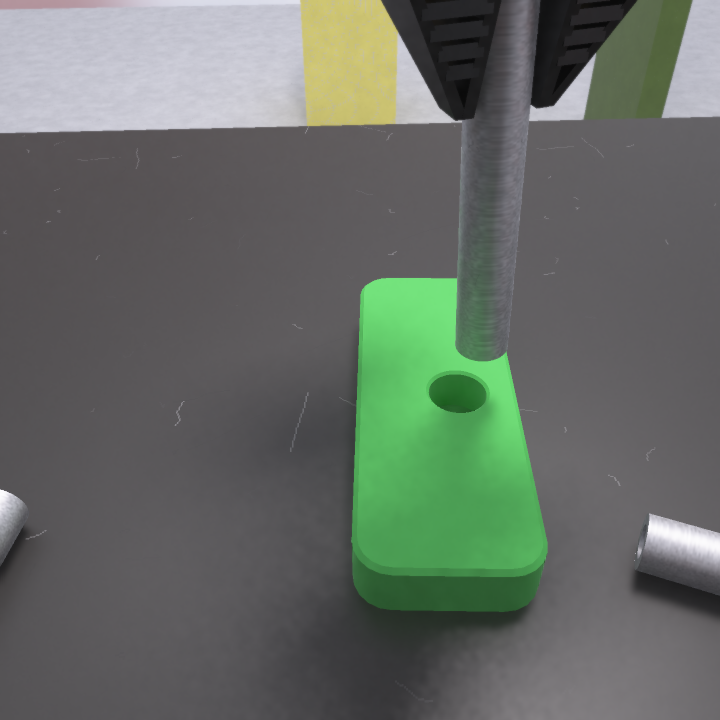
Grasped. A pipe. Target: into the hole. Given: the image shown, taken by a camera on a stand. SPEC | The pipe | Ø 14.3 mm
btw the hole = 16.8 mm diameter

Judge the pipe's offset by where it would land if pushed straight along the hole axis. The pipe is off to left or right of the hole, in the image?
Right

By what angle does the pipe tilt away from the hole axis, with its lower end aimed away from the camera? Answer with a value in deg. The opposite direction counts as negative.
+2

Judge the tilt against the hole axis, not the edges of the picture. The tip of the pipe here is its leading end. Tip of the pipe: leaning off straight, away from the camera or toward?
Away

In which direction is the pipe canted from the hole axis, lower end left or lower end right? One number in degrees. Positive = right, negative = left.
+3

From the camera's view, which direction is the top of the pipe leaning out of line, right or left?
Left
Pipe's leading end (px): [481, 344]
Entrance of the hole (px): [457, 390]
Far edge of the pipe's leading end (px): [482, 328]
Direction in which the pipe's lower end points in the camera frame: [0.06, 0.75, 0.65]
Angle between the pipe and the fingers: 3°
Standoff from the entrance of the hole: 17.5 mm
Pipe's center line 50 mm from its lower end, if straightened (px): [503, 173]
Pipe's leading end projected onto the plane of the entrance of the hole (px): [475, 391]
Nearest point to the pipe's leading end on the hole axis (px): [462, 343]
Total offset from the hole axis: 5.0 mm
